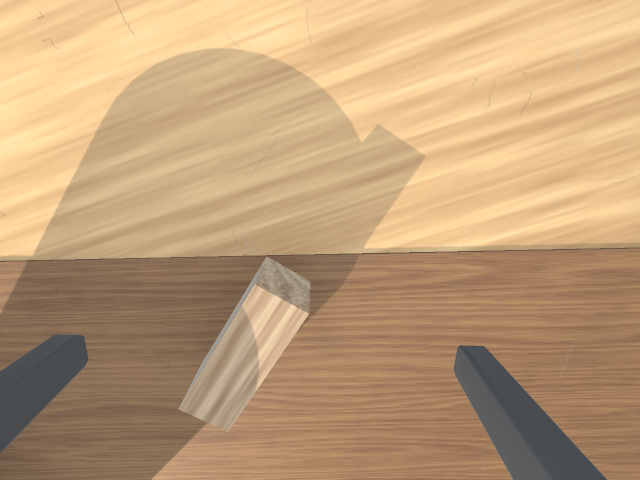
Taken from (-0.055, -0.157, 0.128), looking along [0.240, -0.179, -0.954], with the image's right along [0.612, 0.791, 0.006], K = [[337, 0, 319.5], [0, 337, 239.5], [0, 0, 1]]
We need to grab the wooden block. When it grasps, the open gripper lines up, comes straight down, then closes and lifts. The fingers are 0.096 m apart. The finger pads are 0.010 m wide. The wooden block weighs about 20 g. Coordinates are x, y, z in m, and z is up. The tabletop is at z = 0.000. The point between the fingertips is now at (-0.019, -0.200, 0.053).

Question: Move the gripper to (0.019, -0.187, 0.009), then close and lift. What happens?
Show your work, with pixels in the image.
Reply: Open fingertips: (252, 329) and (487, 335)
Their height above the table: 0.009 m
Way in: a finger hits the wooden block at (240, 347).
Answer: A finger hits the wooden block on the way in.
